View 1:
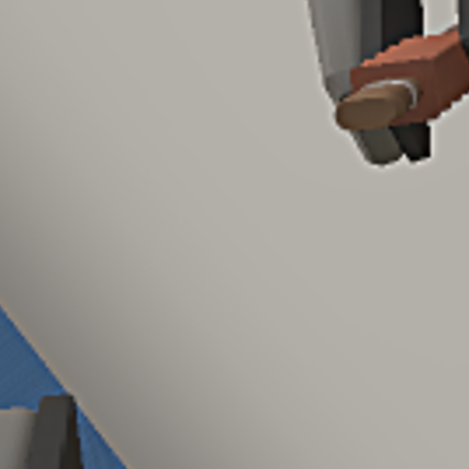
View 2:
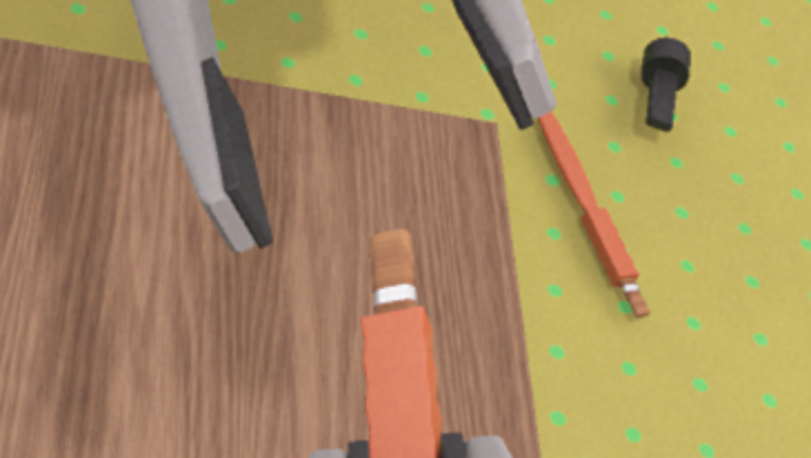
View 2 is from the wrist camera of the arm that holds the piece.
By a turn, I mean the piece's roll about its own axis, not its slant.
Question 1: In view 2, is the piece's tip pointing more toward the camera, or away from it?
Away

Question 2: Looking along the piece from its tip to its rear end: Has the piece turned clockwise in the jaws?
Yes

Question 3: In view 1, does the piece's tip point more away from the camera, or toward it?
Toward

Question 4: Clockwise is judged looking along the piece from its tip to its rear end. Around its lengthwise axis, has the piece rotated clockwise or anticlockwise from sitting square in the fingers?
Clockwise

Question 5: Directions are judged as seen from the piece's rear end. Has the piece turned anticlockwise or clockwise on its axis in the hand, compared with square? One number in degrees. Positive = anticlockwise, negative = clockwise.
+11.0
